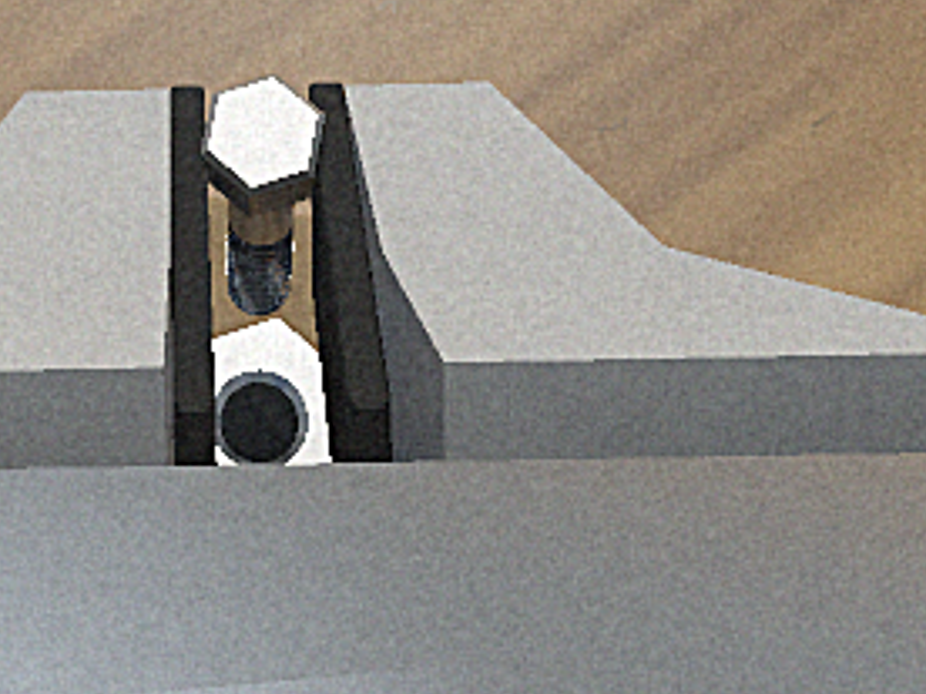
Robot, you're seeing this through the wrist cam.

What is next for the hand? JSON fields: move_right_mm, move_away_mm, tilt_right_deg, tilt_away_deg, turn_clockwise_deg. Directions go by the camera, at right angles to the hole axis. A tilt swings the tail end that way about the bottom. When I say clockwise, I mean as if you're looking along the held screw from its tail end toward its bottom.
{"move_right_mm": 0.2, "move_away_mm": -0.5, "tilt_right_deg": 0, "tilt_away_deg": 0, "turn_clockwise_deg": 0}
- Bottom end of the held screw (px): [258, 286]
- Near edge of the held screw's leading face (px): [257, 318]
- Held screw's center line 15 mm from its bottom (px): [261, 175]
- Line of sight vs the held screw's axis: 17.5°
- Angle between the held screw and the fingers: 45.5°
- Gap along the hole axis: 20.9 mm
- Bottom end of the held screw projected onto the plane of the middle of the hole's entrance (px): [255, 410]
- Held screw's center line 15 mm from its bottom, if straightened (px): [262, 174]
